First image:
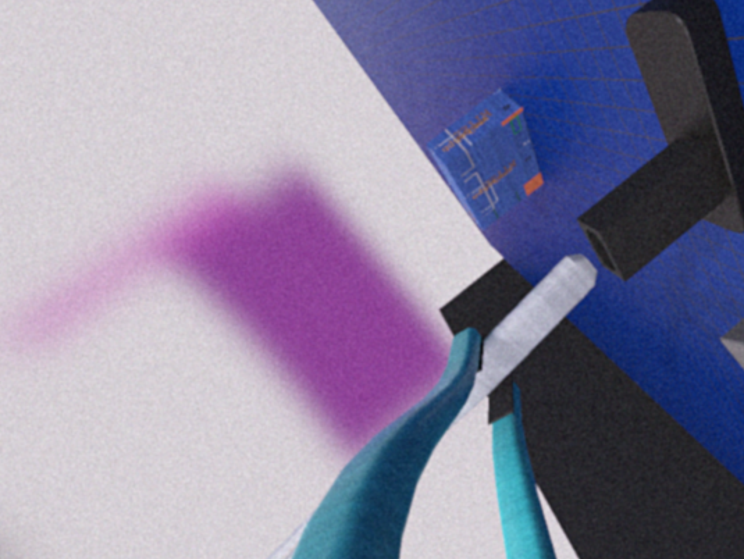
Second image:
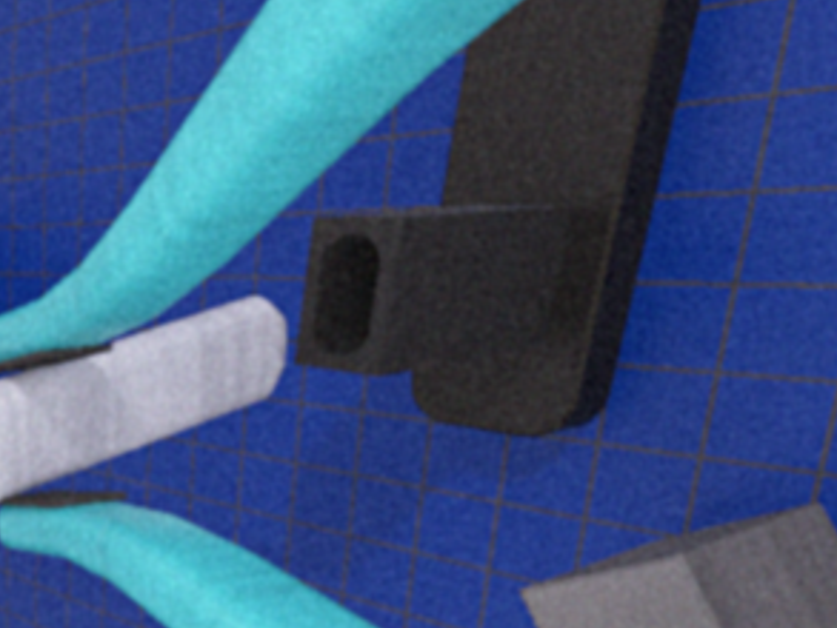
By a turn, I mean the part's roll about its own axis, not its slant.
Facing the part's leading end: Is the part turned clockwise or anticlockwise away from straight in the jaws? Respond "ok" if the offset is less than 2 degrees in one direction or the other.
Anticlockwise
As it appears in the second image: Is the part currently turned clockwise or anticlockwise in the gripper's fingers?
Clockwise
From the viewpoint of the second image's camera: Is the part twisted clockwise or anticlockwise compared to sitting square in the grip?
Clockwise
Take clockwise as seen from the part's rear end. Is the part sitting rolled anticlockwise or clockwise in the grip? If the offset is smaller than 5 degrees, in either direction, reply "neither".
Clockwise
